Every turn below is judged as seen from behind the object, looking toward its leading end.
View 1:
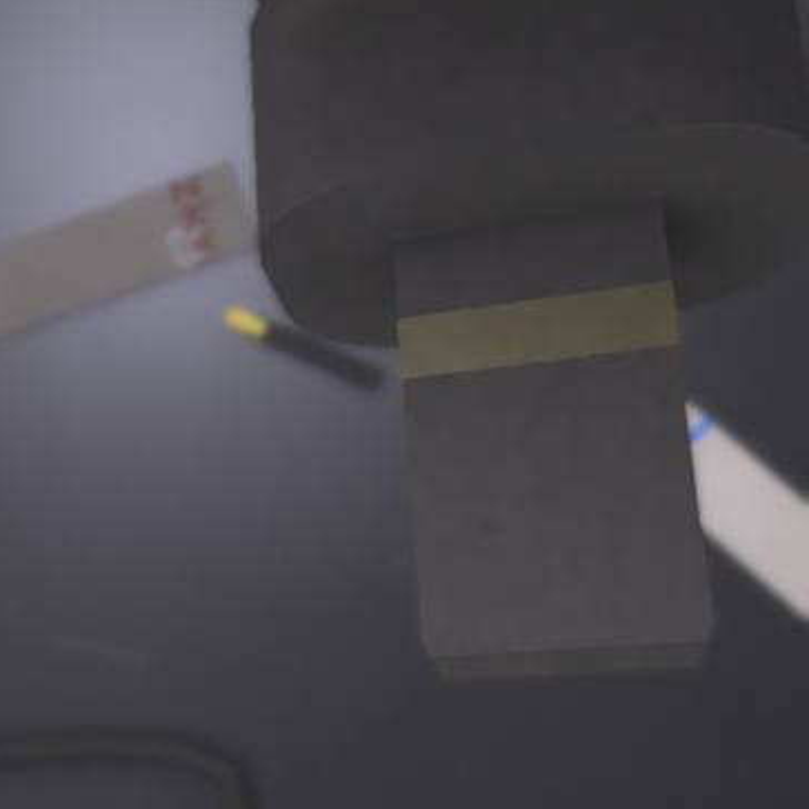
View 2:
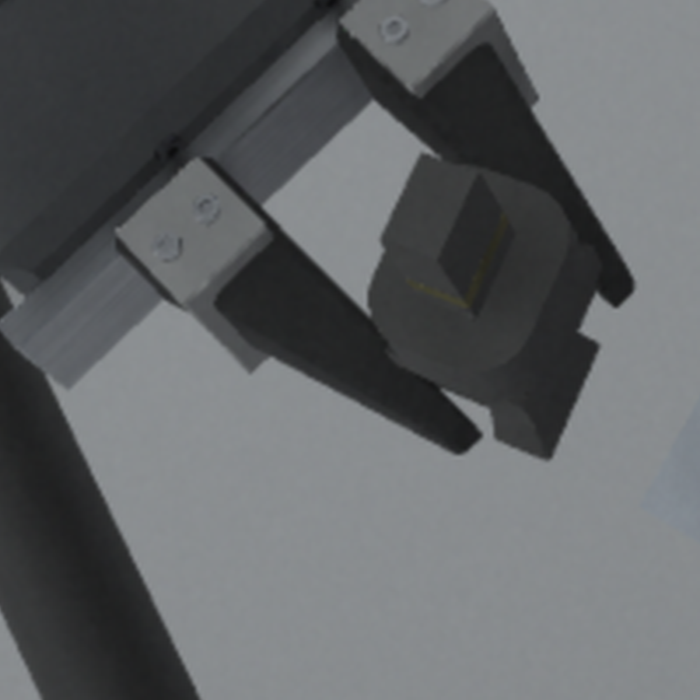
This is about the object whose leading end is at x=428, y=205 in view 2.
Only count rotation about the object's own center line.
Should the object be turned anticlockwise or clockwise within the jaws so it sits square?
anticlockwise
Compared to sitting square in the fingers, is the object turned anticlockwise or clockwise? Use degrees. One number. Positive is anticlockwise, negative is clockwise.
-22
